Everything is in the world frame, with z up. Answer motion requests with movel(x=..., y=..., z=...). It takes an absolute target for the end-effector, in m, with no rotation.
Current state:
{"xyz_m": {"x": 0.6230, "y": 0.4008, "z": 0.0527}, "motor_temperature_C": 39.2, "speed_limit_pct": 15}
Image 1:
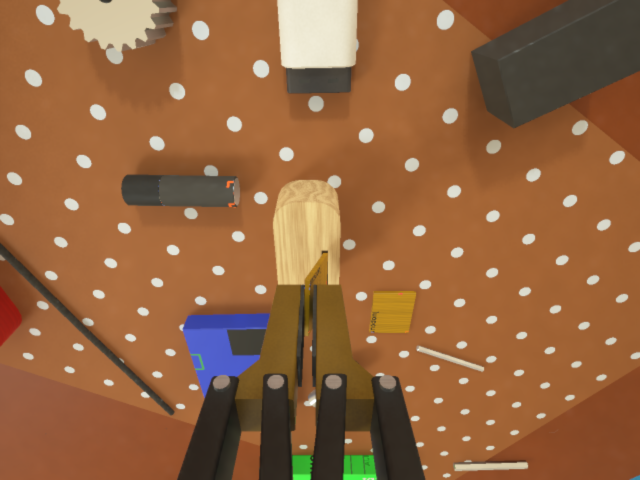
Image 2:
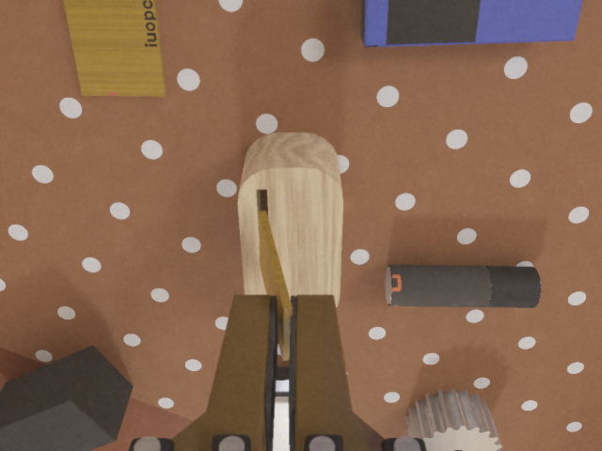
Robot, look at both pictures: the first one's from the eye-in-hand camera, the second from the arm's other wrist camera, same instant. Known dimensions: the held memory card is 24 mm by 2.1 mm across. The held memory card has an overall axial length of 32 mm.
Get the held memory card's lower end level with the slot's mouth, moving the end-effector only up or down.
movel(x=0.6230, y=0.4008, z=0.0476)
